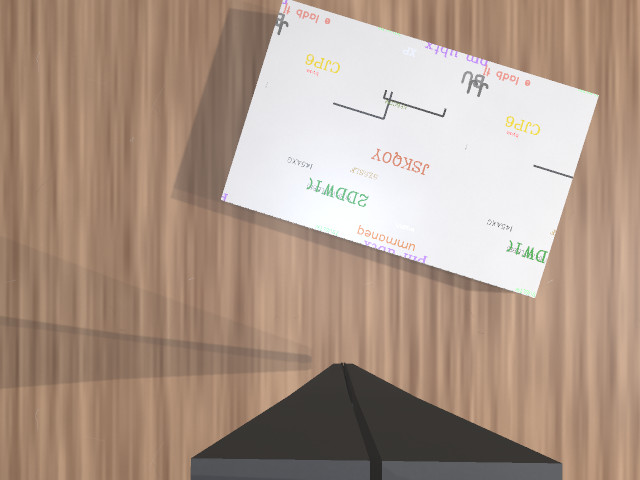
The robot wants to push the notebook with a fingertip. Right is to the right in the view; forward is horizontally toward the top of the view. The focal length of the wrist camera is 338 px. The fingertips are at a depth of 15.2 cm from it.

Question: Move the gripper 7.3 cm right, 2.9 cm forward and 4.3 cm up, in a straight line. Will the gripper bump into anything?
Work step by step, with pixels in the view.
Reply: Path of the gripper's tip: [342, 370] to [578, 331]
Height above the table: 0.8 cm to 5.1 cm
Nothing is in the way.
Answer: No

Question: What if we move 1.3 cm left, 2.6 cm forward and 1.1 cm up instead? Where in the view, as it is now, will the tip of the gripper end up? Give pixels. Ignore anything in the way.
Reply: [312, 317]

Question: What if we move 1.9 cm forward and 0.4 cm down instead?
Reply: [342, 325]

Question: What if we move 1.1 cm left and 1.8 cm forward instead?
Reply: [317, 331]
